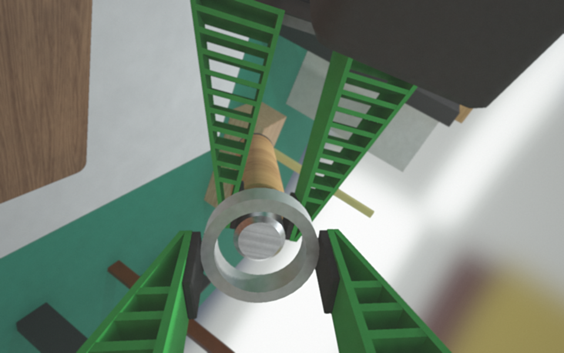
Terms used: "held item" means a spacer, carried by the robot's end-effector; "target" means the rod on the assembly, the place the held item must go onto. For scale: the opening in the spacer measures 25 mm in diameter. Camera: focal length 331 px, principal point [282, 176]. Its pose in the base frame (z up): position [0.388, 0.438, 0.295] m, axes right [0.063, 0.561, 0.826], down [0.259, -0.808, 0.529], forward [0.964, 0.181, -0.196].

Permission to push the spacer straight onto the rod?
No. Swing the spacer's rear end 2 degrees away from the camera, pivoting on its leading end. Move the spacer 20 mm away from the camera. Then slide it straight on.

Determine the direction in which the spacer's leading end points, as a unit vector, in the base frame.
[0.82, 0.38, -0.42]

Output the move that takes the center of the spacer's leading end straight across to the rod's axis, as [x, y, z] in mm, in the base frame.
[11.6, -13.5, 8.6]

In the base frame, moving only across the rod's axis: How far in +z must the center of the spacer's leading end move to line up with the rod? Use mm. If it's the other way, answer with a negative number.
9
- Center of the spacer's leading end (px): [260, 238]
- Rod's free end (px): [259, 241]
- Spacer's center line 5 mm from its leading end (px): [260, 247]
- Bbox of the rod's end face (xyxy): [238, 222, 280, 259]
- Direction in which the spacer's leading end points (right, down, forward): [-0.09, -0.32, 0.94]
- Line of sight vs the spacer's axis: 29 degrees
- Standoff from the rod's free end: 30 mm
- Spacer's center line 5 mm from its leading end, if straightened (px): [260, 247]
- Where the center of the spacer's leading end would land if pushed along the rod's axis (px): [257, 196]
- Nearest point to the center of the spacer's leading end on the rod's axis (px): [262, 292]
